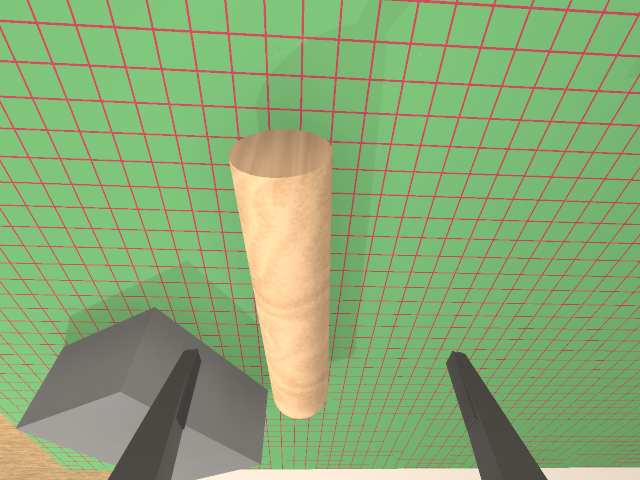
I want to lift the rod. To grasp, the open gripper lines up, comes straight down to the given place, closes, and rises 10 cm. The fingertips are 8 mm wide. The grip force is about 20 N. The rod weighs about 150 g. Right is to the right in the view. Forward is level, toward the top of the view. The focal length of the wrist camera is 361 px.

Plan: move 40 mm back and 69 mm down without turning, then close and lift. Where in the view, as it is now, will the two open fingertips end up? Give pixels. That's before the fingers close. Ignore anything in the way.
[242, 284] and [397, 287]

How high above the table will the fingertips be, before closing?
12 mm

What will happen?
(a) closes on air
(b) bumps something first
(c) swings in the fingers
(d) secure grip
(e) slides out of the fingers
d
